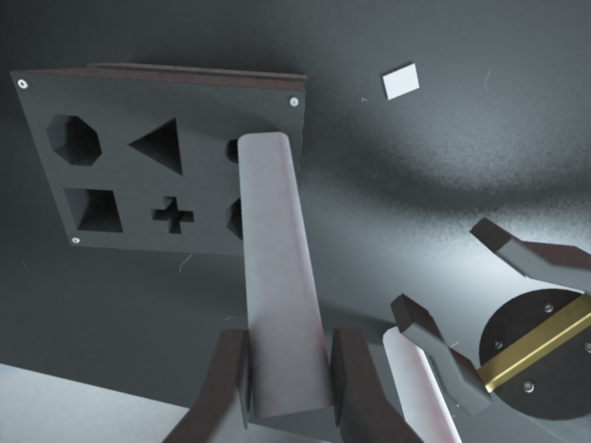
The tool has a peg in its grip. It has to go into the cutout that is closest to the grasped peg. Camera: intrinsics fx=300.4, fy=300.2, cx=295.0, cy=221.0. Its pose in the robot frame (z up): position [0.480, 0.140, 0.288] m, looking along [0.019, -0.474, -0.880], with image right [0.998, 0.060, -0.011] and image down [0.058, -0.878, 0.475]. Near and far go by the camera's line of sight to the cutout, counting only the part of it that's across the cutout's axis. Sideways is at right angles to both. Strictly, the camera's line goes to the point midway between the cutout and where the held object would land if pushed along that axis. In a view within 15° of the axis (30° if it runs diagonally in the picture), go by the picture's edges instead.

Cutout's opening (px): [248, 152]
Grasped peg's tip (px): [263, 142]
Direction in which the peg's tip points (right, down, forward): [-0.14, -0.85, 0.51]
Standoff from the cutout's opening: 4.7 mm
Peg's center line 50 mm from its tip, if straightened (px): [249, 174]
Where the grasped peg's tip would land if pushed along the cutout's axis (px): [264, 140]
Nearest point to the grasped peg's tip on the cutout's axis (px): [247, 154]

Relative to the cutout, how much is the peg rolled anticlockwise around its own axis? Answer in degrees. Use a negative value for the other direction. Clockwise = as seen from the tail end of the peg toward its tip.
+3.0

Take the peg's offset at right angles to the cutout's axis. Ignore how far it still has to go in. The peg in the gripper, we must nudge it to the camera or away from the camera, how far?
Away from the camera, 10.1 mm.

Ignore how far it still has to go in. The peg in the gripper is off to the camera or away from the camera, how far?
To the camera, 10.1 mm.

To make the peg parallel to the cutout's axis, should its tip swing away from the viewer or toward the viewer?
Away

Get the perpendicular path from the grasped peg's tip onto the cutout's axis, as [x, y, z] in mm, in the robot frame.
[-8.5, -7.1, 0.0]

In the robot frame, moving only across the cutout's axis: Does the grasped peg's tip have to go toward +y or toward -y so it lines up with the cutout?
-y

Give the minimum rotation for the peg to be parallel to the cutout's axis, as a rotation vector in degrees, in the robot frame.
[-30, -11, 0]

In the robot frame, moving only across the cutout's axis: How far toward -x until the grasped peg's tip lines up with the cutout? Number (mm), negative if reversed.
+8.5

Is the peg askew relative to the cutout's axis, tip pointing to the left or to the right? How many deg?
Left, 22.0°

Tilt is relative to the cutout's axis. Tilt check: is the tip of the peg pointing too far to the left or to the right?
left
